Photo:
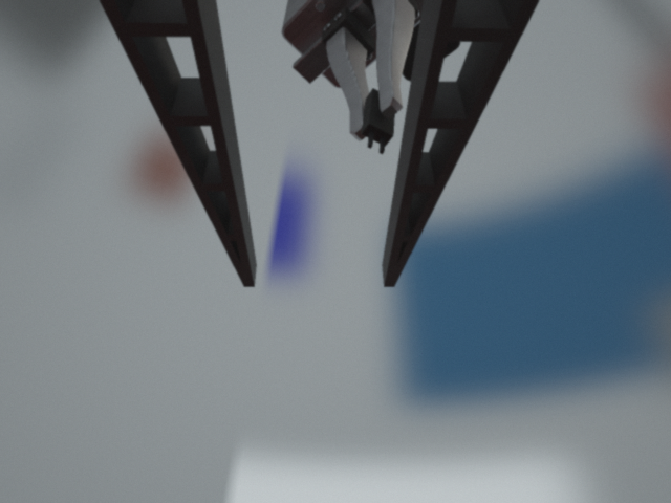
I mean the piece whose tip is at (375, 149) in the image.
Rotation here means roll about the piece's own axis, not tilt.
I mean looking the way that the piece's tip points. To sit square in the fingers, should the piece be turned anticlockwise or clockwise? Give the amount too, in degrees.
anticlockwise, 18°
